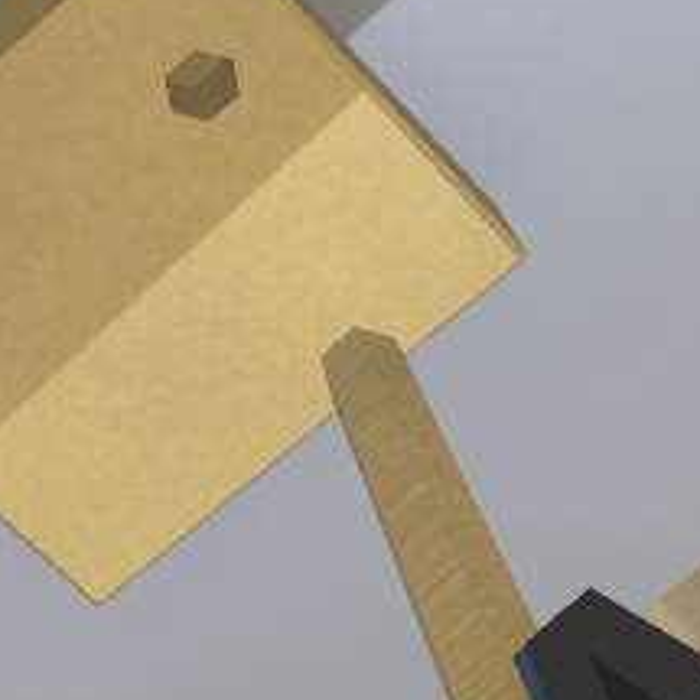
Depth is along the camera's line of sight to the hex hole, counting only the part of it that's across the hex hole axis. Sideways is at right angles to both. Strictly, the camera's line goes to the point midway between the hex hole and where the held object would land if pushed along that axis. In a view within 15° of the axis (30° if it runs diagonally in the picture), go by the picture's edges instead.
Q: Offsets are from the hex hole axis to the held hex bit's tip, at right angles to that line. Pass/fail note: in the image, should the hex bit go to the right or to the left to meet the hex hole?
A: To the left
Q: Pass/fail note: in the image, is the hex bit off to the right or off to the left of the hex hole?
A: Off to the right
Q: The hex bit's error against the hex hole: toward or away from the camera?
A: Away
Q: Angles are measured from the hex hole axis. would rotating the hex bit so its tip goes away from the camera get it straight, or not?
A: no
